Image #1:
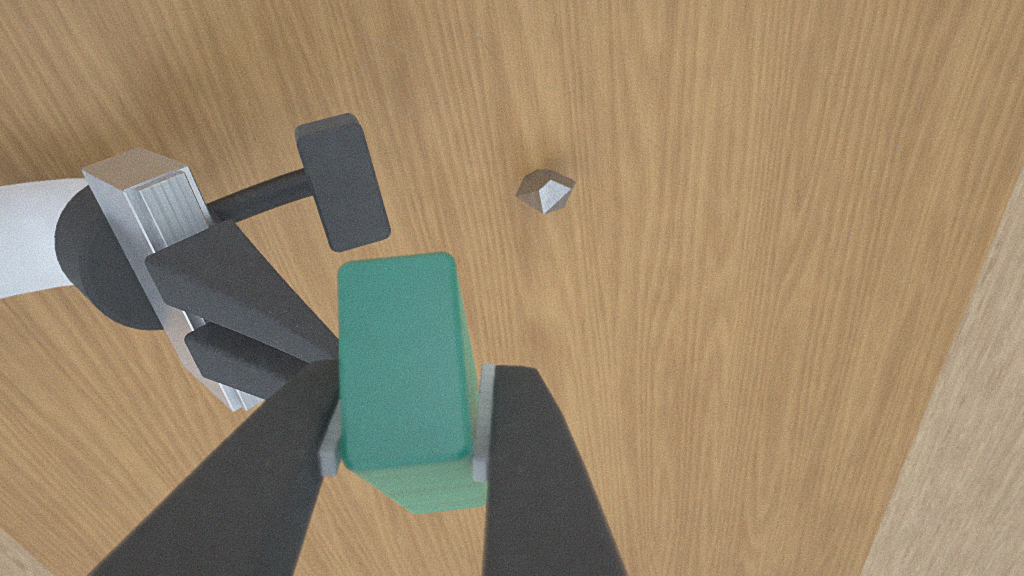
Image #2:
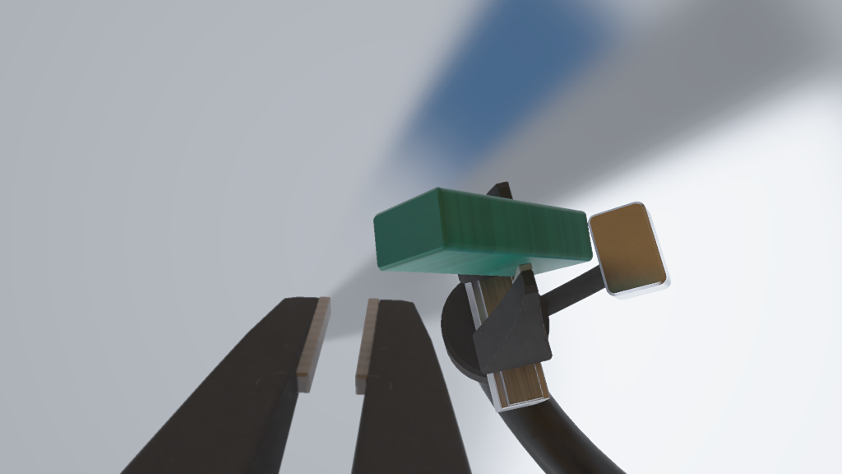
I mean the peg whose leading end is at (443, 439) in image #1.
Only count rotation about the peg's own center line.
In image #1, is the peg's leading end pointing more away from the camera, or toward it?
away

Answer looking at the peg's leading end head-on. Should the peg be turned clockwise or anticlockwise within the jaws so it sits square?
anticlockwise

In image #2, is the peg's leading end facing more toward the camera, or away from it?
toward
